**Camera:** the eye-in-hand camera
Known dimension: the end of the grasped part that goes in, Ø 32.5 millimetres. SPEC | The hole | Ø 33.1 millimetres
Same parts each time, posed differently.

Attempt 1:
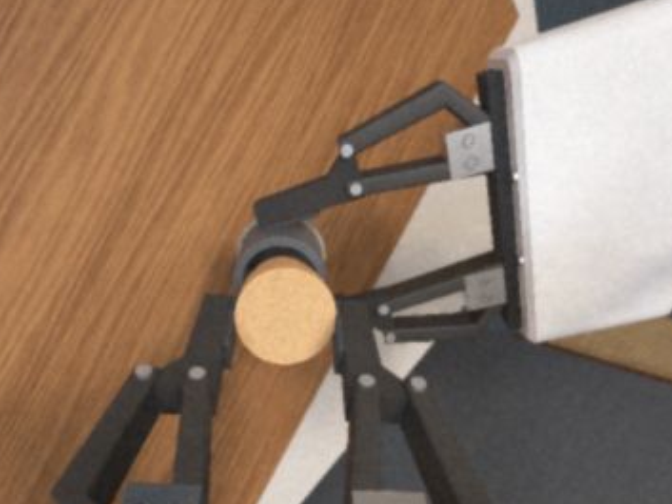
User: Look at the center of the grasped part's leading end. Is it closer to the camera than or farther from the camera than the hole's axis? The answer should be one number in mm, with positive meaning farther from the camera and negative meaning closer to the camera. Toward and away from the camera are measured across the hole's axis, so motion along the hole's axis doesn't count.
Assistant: -3.7
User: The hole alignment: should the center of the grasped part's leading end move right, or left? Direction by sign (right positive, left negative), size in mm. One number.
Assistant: -0.8
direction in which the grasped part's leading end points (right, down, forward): [-0.08, -0.43, 0.90]

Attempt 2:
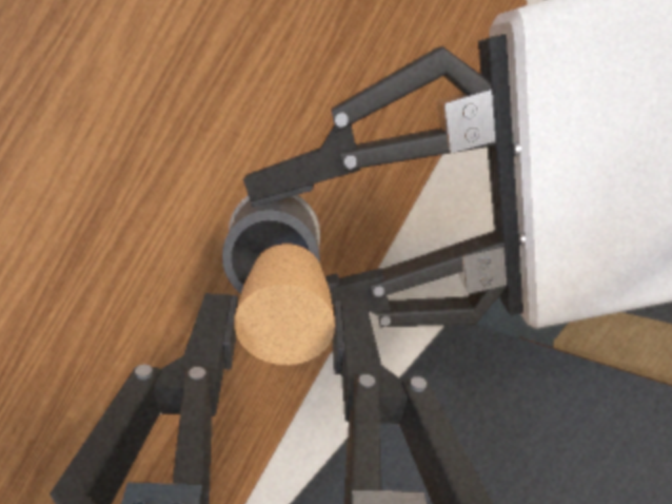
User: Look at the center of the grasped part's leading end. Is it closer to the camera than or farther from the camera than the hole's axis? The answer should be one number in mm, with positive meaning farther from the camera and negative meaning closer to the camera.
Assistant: 0.5
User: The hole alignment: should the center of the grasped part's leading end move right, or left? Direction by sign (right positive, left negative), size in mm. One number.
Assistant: -7.2
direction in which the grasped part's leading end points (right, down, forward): [0.00, -0.68, 0.73]

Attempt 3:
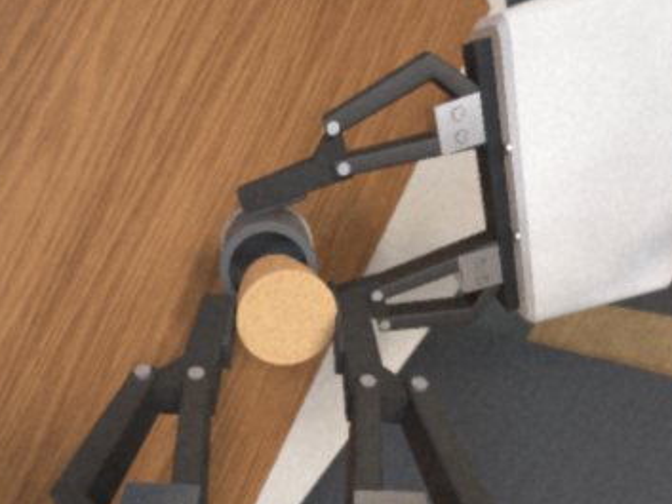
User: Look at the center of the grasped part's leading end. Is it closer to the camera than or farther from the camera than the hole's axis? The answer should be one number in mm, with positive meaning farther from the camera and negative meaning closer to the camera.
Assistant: 3.4
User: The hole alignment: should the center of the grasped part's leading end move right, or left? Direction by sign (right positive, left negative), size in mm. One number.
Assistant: -2.2
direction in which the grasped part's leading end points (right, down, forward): [-0.17, -0.47, 0.87]
